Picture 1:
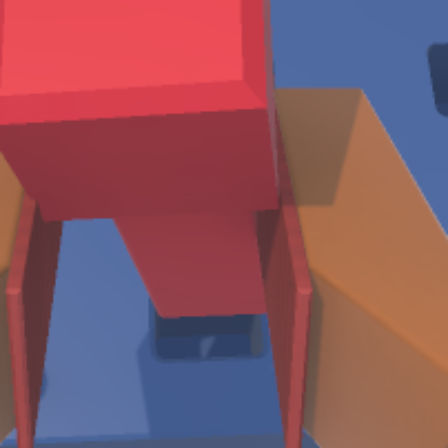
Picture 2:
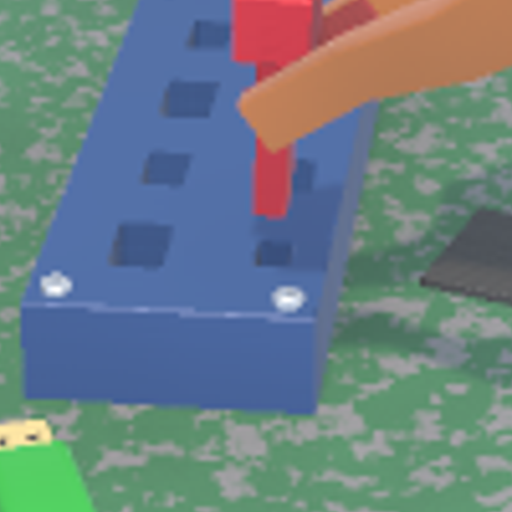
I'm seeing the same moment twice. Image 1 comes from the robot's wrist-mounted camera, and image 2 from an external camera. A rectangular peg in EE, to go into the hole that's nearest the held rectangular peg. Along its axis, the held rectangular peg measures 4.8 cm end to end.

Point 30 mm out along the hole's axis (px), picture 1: (224, 185)
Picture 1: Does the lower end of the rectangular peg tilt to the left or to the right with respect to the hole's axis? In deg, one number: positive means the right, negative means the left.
+7
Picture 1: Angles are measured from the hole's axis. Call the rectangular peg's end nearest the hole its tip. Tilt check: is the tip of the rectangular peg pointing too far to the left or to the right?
right
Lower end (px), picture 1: (213, 282)
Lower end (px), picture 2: (273, 201)
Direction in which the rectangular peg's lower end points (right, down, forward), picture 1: [0.15, 0.38, 0.91]
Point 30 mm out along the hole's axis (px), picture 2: (273, 104)
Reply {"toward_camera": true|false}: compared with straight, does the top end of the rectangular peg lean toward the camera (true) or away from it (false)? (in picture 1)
{"toward_camera": true}
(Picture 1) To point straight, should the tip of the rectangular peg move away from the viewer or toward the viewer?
toward
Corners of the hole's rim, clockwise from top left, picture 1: (153, 294), (259, 290), (264, 353), (156, 357)
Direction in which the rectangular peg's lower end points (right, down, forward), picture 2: [-0.05, 0.79, 0.61]
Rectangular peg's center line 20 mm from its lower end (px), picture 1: (186, 194)
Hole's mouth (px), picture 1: (208, 323)
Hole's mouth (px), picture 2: (273, 252)
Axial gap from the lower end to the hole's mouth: 10.5 mm
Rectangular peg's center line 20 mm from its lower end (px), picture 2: (275, 109)
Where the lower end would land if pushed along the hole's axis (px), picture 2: (273, 252)
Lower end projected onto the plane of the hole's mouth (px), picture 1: (208, 322)
